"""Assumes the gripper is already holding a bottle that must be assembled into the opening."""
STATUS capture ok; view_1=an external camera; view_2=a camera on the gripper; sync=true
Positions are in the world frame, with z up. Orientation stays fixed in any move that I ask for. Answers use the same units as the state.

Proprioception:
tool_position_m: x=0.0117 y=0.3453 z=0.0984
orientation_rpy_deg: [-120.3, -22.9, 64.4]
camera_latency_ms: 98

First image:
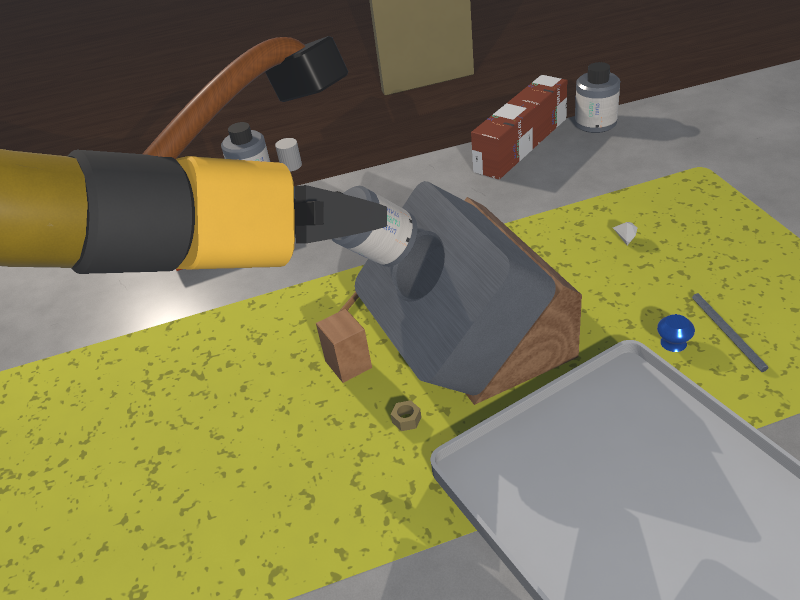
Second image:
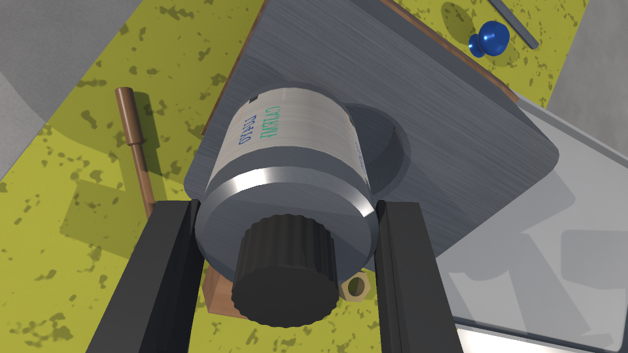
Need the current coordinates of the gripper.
x=0.0117 y=0.3453 z=0.0984
